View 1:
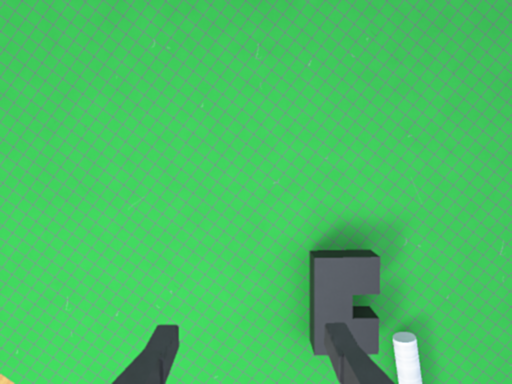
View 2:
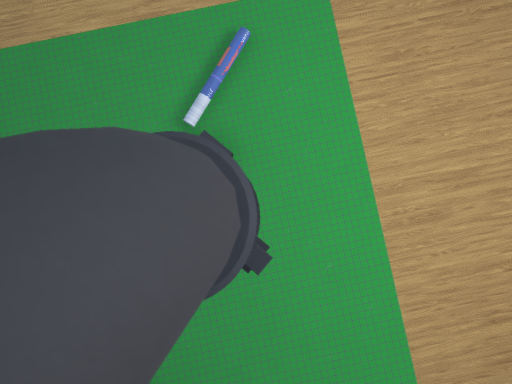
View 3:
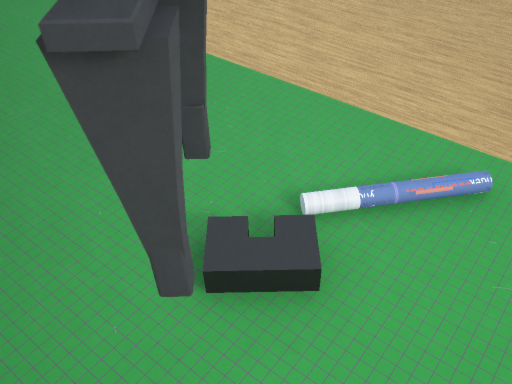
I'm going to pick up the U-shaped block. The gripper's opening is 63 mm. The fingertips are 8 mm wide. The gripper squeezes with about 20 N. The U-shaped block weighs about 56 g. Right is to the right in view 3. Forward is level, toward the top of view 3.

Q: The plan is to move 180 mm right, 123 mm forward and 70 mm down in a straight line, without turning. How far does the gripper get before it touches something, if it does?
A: All the way
